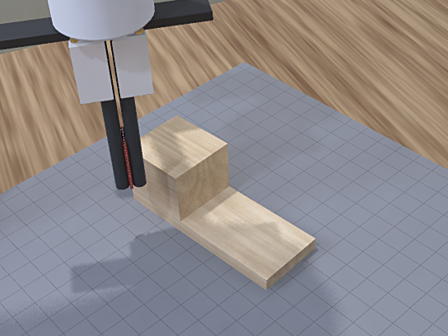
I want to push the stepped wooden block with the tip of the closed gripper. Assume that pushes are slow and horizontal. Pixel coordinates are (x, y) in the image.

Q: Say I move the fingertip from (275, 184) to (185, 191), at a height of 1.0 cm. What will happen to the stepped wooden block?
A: It slides, and turns counterclockwise by about 25° (seen from above).
